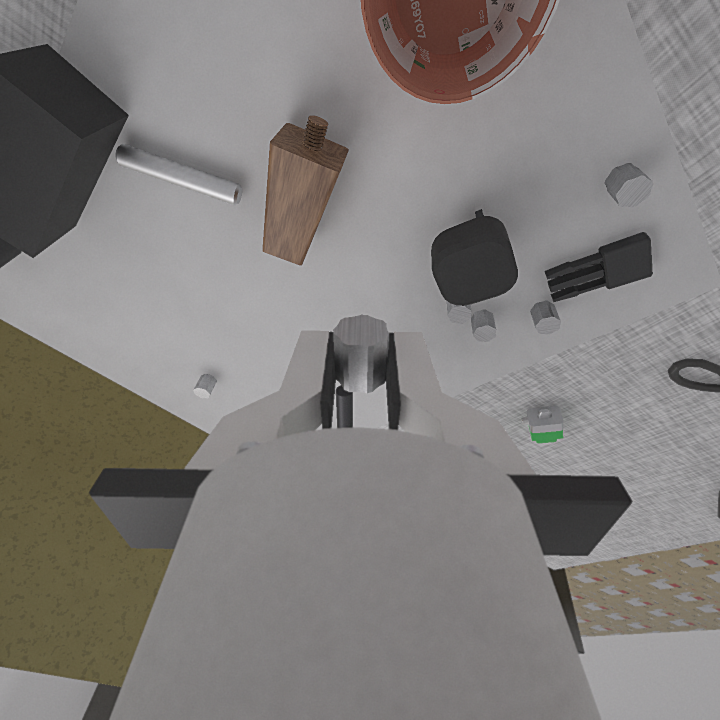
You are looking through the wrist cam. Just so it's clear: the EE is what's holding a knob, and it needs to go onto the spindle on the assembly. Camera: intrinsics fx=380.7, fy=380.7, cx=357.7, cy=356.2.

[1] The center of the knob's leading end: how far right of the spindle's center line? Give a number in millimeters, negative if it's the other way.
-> 5

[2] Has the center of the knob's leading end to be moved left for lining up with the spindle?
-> Yes
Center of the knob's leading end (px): (360,376)
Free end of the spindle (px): (344,390)
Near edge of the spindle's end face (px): (344,396)
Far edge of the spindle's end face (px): (344,384)
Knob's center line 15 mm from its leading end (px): (361,335)
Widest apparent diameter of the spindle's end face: 17 px
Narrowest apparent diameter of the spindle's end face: 12 px
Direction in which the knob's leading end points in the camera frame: [0.00, 0.78, 0.62]
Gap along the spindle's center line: 6 mm
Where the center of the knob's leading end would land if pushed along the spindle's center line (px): (360,390)
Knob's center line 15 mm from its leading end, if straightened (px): (361,335)
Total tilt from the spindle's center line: 0.2°
